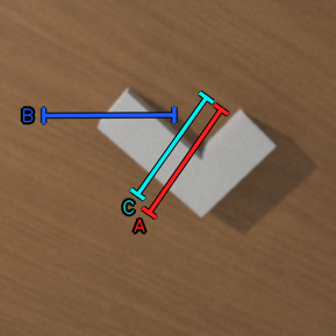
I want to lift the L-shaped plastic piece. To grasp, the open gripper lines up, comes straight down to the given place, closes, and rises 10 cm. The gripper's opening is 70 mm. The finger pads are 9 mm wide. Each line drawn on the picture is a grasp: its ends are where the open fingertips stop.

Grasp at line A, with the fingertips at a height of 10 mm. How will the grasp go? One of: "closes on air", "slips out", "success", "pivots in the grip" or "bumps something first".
success
